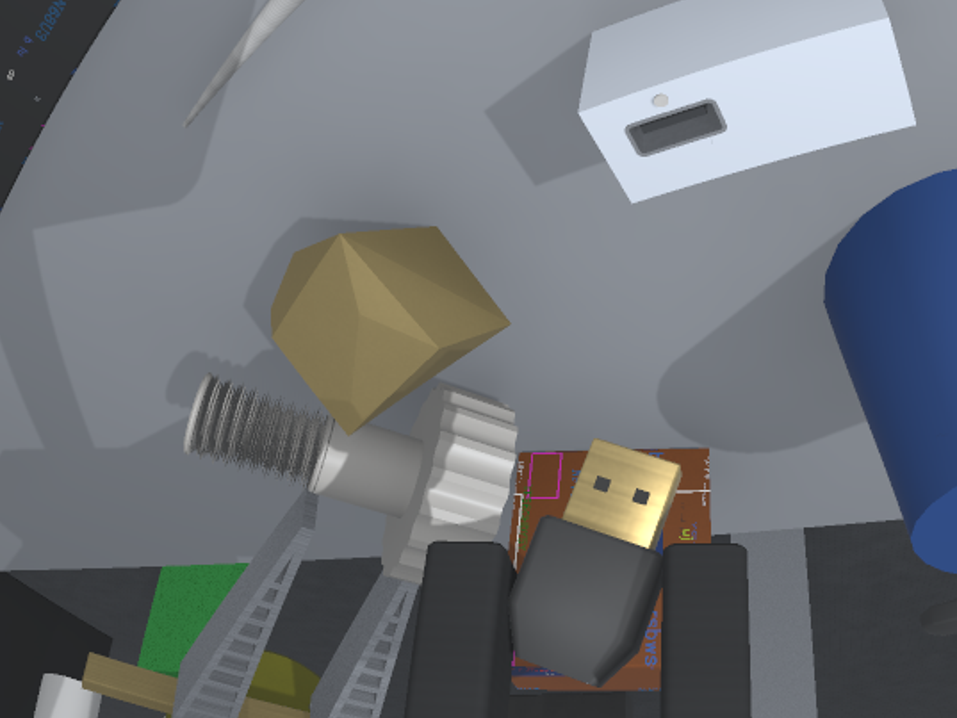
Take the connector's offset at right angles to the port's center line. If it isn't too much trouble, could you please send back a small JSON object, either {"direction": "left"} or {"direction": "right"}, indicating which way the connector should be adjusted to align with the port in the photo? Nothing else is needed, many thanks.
{"direction": "right"}

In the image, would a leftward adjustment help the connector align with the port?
No

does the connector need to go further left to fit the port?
no

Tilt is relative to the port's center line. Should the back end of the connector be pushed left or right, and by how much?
Right, 19°

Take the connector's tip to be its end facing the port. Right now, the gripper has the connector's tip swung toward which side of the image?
Right

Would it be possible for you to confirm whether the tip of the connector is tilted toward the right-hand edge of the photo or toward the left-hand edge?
It is tilted toward the right-hand edge.

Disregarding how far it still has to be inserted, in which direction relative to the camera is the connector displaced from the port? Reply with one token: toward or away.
away

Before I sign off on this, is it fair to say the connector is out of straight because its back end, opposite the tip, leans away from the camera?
Yes
